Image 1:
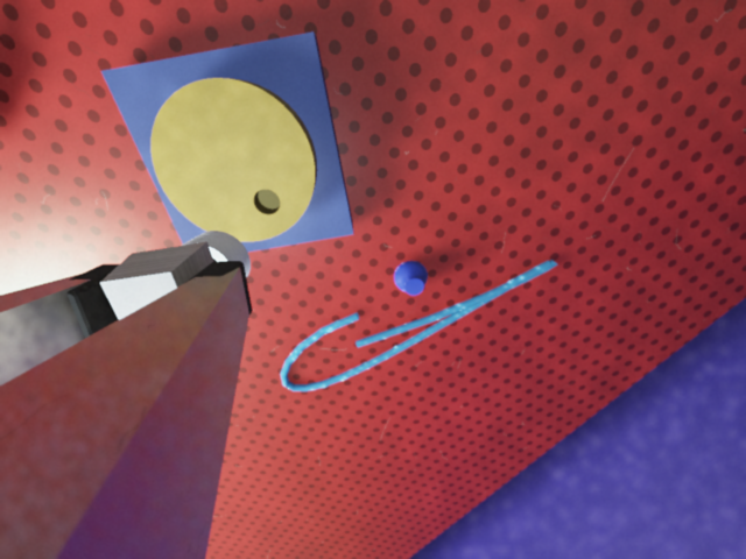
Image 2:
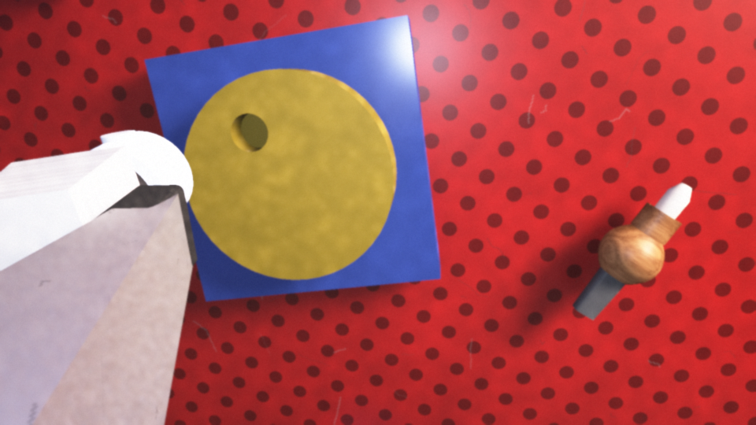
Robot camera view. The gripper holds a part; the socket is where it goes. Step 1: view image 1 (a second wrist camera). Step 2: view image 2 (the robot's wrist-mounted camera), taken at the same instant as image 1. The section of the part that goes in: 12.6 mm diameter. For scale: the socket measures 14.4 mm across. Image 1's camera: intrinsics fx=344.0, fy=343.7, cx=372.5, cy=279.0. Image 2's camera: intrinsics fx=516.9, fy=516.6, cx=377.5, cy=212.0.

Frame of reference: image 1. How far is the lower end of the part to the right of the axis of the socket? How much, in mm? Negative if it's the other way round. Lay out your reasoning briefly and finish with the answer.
Leading end at [232, 250], socket at [266, 202]
Gap along the axis ≈ 63.1 mm
Pushed straight in, it lands at [266, 202]
Its miss has a component of 0.1 px to the left
Scale that way ≈ 1.86 px/mm
Offset = 0.1 / 1.86 = 0.1 mm
Final answer: -0.1
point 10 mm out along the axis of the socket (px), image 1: [262, 207]
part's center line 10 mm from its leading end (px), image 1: [221, 259]
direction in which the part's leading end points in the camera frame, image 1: [0.02, -0.39, 0.92]
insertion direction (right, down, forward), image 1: [-0.06, -0.49, 0.87]
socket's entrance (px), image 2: [249, 132]
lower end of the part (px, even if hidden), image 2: [164, 163]
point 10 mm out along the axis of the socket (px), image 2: [239, 136]
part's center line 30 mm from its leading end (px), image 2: [104, 207]
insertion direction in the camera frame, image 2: [0.11, -0.27, 0.96]
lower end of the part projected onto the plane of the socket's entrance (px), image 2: [249, 132]
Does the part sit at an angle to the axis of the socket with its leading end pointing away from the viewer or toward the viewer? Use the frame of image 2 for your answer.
away
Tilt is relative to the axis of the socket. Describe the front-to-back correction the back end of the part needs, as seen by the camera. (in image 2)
Leaning away from the camera
